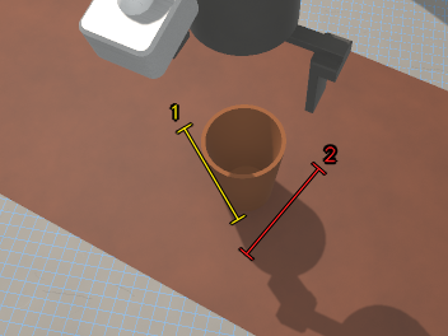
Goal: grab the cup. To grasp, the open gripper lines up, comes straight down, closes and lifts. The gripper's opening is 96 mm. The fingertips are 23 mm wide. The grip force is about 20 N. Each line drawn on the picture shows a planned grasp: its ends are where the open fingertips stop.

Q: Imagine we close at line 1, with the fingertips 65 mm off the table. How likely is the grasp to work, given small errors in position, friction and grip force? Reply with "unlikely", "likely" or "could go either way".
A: unlikely
